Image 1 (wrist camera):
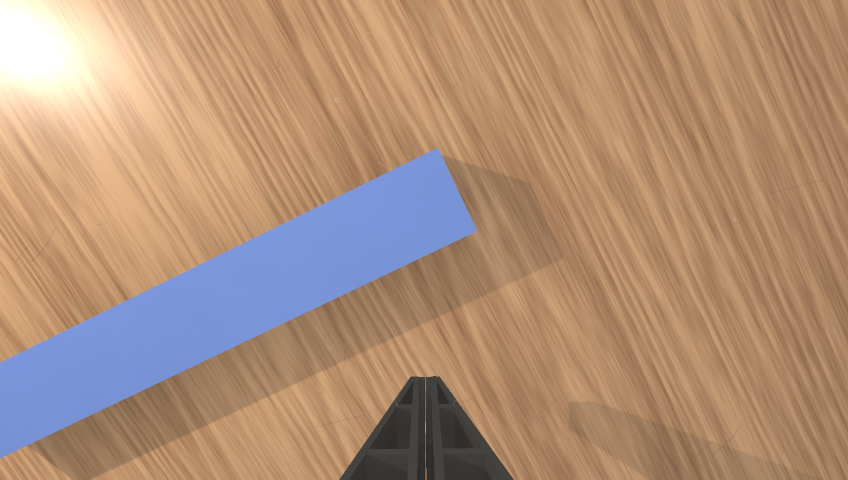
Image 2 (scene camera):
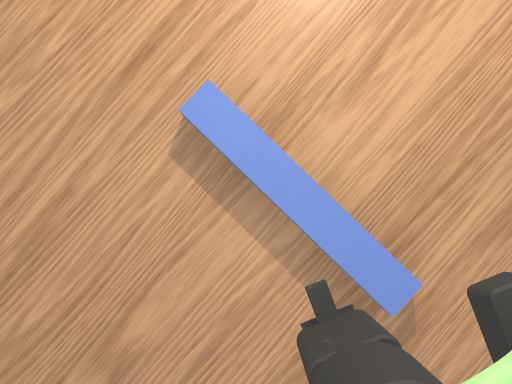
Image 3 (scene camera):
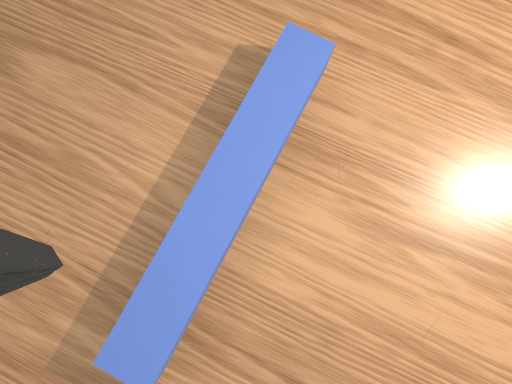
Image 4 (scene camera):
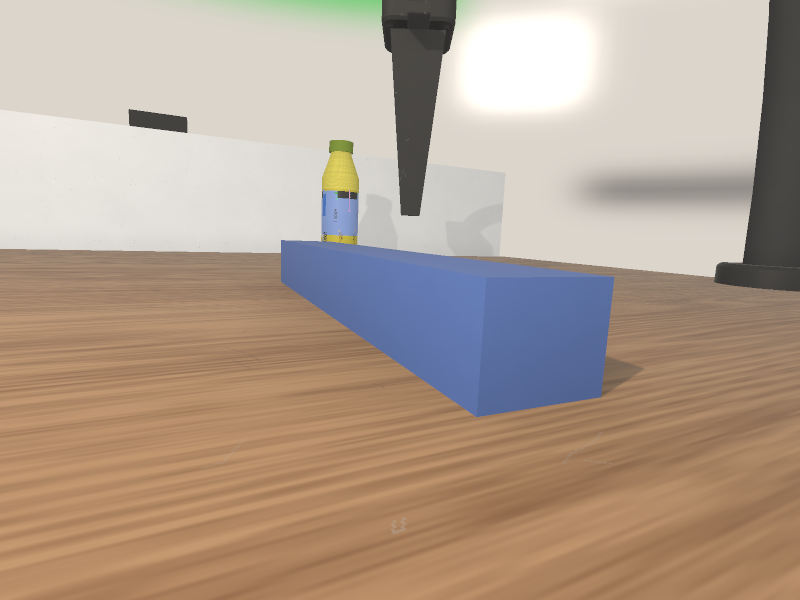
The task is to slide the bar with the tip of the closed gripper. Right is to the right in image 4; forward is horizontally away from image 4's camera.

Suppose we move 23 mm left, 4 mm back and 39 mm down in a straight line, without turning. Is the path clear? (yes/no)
yes
